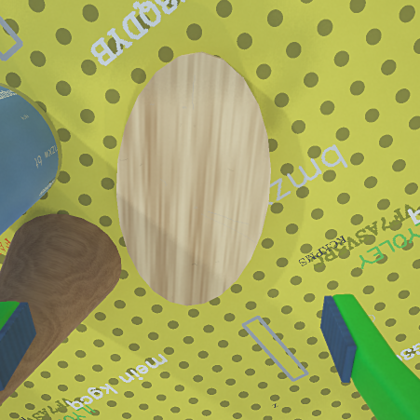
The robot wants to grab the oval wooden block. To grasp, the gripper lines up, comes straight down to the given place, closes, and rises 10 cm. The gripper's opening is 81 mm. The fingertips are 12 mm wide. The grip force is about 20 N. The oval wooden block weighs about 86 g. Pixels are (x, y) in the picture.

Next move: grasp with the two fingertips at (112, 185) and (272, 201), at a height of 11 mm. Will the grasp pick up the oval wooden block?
Yes.
